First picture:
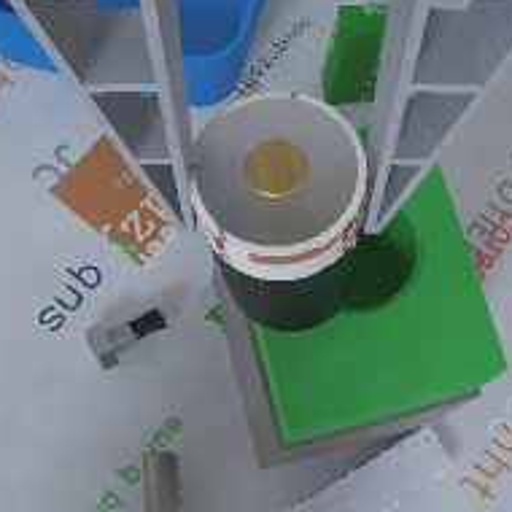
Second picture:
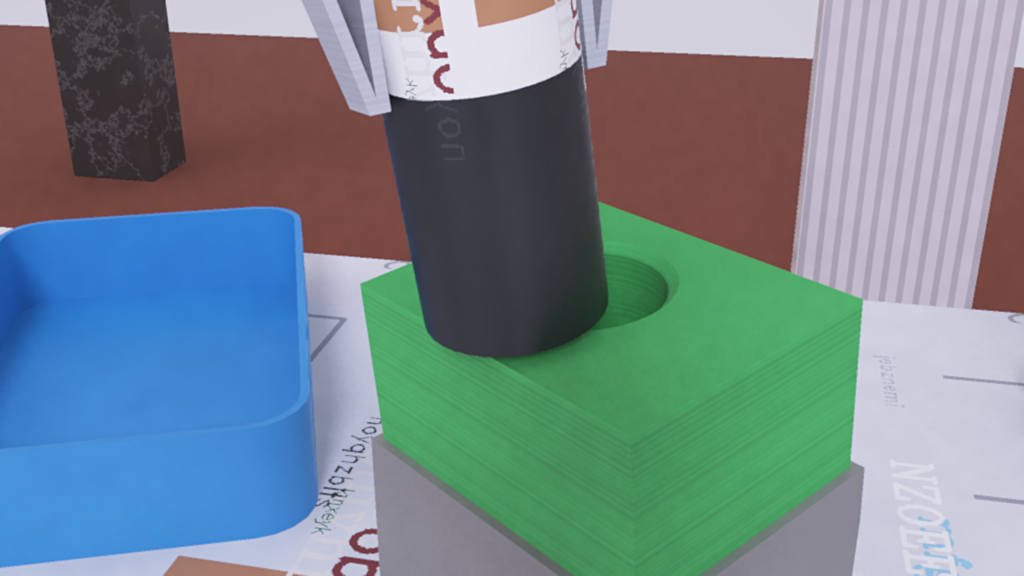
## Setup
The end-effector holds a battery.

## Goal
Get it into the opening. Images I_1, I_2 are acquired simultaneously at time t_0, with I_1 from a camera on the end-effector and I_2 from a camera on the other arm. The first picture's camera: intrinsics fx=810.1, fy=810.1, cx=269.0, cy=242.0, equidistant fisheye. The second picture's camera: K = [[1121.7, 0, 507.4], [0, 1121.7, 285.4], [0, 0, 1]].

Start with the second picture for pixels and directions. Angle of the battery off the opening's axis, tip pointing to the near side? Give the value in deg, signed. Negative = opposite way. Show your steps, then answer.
Tip at (516, 308)
50 mm back along its center line: (473, 33)
If it were straight, that would be at (493, 29)
The difference has a component of 2.2 px to the near side
At about 1.64 px/mm, that's 2.2 / 1.64 = 1.3 mm
Its rear end leans asin(1.3 / 50) = 1° that way, so its tip points to the far side
Final answer: -1
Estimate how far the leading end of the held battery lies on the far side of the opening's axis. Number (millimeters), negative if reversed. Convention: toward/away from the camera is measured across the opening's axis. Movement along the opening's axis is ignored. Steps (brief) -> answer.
The second picture: tip at (516, 308), opening at (578, 282)
The first picture: tip at (290, 268), opening at (353, 243)
Let g be the gap along the axis, d the offset away from the second picture's camera, and s the offset to the right in the second picture
s ≈ -11.7 mm
In the second picture it looks -4.0 mm out along the axis: 0.89 g + 0.46 d + 0.01 s = -4.0
In the first picture it looks -10.6 mm out along the axis: 0.34 g + 0.93 d - 0.12 s = -10.6
Solving: g = 2.8 mm, d = -13.9 mm
Final answer: -13.9
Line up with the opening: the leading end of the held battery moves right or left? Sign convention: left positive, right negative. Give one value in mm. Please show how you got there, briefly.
Tip at (516, 308), opening at (578, 282)
Gap along the axis ≈ 2.8 mm
Pushed straight in, it lands at (517, 322)
Its miss has a component of 63.5 px left
Scale that way ≈ 5.44 px/mm
Offset = 63.5 / 5.44 = 11.7 mm
Final answer: -11.7
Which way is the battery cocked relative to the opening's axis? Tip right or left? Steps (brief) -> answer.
Tip at (516, 308)
50 mm back along its center line: (473, 33)
If it were straight, that would be at (493, 29)
The difference has a component of 19.6 px left
At about 6.37 px/mm, that's 19.6 / 6.37 = 3.1 mm
Its rear end leans asin(3.1 / 50) = 4° that way, so its tip points right
Final answer: Right
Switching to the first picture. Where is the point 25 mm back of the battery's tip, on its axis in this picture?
(286, 235)
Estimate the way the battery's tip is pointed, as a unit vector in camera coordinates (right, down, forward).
[0.07, 0.33, 0.94]
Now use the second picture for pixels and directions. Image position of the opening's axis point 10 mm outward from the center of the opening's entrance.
(575, 234)
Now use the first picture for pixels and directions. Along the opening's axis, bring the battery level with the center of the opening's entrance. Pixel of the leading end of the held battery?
(290, 271)
